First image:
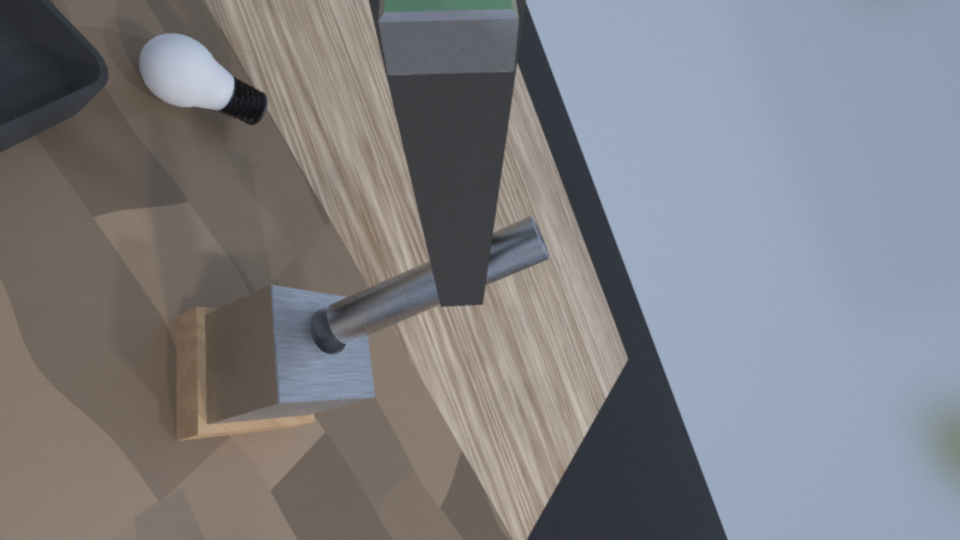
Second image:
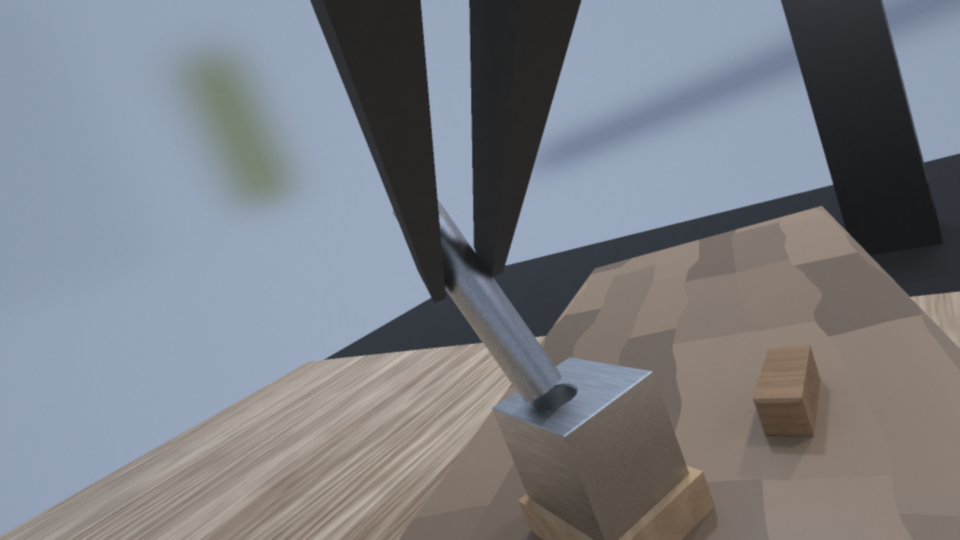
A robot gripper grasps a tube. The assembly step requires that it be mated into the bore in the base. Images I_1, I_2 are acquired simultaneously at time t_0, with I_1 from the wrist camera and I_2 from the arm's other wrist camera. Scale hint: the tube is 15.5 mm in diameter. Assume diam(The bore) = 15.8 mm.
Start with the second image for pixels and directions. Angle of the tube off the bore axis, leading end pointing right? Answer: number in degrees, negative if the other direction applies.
+13.7
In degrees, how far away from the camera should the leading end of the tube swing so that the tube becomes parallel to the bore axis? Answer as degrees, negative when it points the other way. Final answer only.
+8.8
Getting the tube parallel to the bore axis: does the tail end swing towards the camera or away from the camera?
Towards
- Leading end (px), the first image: [340, 323]
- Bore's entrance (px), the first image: [329, 331]
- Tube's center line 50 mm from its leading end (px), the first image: [465, 269]
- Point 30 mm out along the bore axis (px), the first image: [392, 307]
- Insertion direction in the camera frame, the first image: [-0.83, 0.31, 0.46]
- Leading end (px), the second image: [542, 387]
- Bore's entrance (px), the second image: [553, 396]
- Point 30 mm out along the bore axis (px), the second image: [522, 315]
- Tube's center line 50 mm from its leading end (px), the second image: [457, 266]
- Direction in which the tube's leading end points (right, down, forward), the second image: [0.58, 0.82, -0.02]
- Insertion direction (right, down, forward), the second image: [0.37, 0.92, 0.14]
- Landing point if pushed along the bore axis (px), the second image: [546, 398]
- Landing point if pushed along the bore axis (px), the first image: [332, 326]
